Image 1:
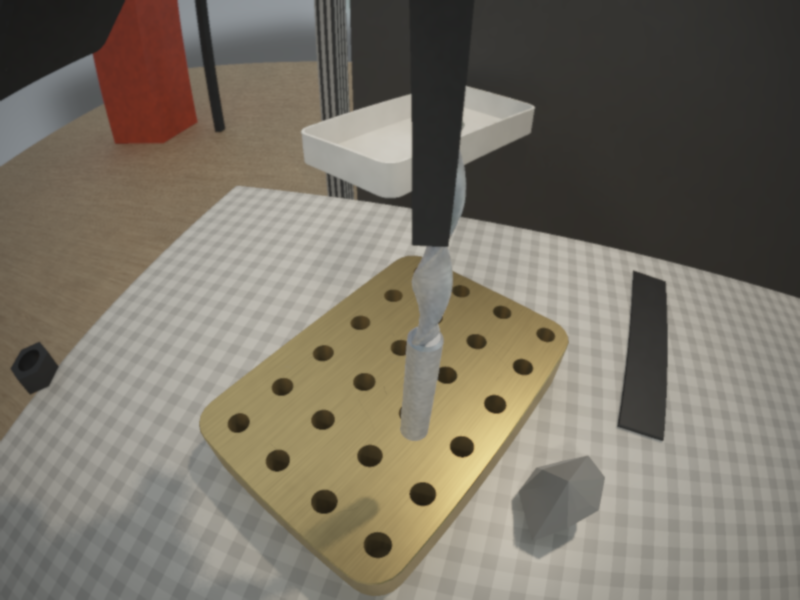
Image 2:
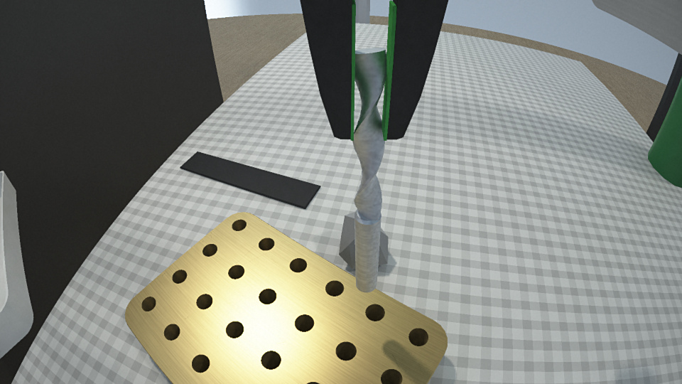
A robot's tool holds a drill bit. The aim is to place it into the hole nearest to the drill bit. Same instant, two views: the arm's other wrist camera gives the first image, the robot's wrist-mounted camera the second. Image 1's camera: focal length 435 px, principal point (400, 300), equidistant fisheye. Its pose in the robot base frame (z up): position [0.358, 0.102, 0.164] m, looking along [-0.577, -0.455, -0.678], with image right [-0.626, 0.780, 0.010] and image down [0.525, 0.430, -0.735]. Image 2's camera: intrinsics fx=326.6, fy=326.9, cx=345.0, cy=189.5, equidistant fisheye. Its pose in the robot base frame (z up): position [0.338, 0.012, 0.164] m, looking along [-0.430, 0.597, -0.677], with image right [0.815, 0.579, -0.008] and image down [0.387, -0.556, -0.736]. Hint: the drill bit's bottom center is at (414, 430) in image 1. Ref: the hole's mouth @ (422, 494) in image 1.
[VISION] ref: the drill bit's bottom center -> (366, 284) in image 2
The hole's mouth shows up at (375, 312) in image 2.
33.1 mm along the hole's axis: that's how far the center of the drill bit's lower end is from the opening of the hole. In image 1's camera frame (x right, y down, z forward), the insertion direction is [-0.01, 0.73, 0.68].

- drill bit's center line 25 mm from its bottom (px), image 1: (421, 374)
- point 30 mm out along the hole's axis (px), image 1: (428, 454)
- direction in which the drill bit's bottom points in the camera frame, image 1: [-0.04, 0.75, 0.66]
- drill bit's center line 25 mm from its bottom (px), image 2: (367, 241)
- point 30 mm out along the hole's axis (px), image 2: (380, 278)
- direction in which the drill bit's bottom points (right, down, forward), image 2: [0.04, 0.76, 0.65]
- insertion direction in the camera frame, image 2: [0.01, 0.74, 0.68]
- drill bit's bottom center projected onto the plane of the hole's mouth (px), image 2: (363, 321)
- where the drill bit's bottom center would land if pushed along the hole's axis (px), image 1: (410, 478)

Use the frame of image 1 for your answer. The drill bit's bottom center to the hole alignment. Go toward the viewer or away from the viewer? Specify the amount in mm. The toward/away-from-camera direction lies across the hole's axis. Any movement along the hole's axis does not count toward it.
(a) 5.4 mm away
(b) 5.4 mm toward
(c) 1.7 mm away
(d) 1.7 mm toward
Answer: b

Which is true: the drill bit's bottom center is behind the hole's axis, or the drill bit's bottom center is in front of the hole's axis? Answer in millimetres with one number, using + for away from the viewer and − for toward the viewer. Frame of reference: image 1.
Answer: 5.4

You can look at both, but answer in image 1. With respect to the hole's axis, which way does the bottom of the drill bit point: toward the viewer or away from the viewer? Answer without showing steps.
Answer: toward

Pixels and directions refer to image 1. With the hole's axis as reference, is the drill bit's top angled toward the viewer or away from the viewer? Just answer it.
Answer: away

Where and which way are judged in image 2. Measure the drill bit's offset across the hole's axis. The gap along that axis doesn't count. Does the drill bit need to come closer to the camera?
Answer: No.

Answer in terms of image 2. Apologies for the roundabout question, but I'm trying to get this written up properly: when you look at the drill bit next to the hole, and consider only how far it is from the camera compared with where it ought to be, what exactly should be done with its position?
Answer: Move it farther from the camera
